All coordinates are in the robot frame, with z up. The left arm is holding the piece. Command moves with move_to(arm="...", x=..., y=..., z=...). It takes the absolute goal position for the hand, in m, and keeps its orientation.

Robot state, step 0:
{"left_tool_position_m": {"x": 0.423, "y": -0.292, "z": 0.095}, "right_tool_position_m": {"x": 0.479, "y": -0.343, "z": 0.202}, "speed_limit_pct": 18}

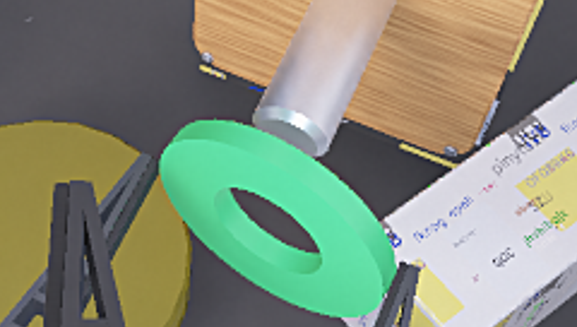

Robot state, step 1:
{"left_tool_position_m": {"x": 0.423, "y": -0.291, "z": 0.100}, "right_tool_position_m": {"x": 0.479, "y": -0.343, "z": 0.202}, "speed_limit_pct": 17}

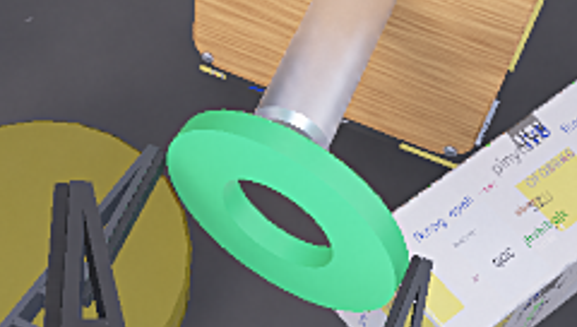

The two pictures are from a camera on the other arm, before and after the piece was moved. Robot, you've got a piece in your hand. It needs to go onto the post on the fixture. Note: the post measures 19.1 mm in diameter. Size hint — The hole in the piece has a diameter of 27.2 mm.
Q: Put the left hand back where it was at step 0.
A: move_to(arm="left", x=0.423, y=-0.292, z=0.095)
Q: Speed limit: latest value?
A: 17%
